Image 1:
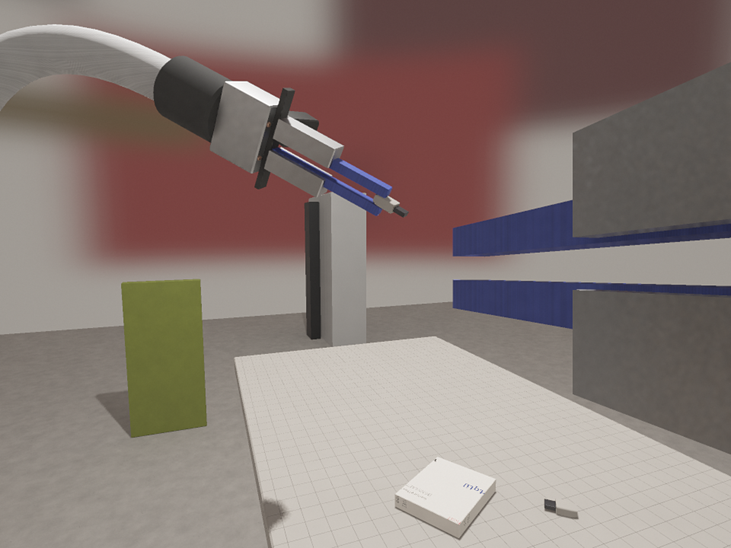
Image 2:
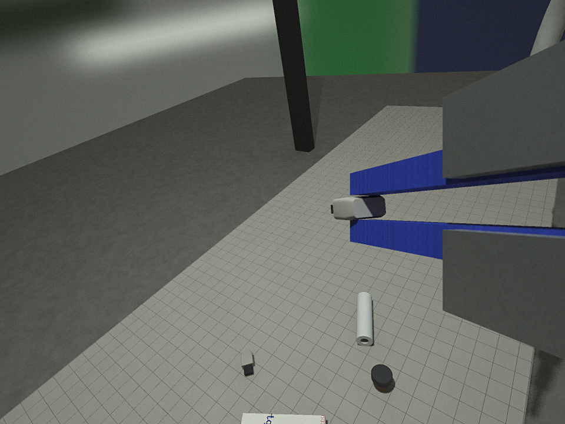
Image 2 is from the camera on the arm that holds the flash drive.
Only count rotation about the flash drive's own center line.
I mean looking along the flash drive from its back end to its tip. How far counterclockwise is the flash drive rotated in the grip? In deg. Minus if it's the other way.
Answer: 5

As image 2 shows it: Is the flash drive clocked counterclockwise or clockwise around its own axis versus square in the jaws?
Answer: counterclockwise
